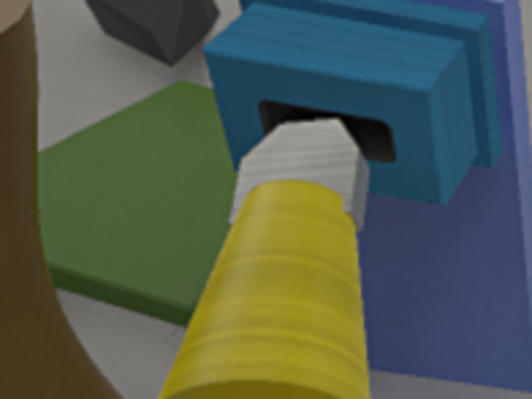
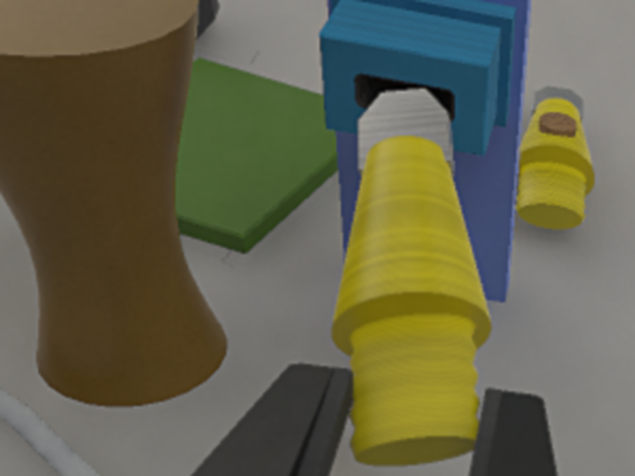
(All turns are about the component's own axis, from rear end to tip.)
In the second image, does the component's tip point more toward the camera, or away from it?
Away
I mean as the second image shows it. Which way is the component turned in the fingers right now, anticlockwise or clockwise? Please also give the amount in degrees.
Anticlockwise, 10°
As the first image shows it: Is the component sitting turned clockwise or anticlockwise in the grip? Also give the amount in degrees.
Anticlockwise, 10°
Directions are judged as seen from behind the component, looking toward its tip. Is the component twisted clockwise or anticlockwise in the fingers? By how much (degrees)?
Anticlockwise, 10°
